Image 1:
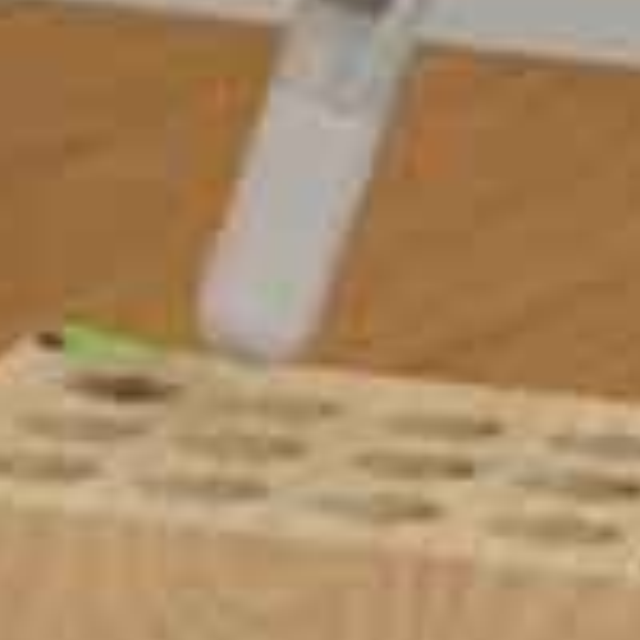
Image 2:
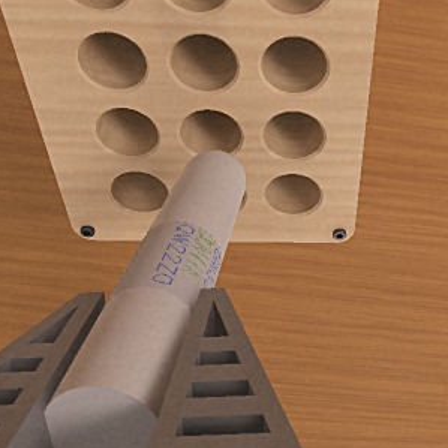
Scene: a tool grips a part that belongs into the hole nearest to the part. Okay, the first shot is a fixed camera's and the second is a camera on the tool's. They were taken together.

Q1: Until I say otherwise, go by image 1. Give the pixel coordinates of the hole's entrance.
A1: (246, 442)

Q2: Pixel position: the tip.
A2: (239, 362)

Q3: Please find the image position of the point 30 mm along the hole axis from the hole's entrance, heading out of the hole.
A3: (257, 254)

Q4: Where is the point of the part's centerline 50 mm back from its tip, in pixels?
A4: (344, 57)

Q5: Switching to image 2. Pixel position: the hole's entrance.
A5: (210, 135)

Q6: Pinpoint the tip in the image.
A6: (220, 167)

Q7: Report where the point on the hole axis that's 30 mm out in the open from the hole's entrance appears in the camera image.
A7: (193, 205)

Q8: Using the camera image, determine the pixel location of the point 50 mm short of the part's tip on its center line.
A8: (171, 276)

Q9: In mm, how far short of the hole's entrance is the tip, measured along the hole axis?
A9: 13.9 mm

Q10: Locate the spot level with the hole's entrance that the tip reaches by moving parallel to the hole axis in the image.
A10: (225, 138)

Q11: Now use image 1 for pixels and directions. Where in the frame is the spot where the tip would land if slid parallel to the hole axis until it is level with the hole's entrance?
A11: (233, 449)

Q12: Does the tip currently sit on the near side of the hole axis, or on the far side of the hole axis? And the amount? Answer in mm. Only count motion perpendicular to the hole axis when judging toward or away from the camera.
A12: Near side, 4.6 mm

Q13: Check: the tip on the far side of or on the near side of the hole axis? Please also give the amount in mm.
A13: Near side, 4.6 mm
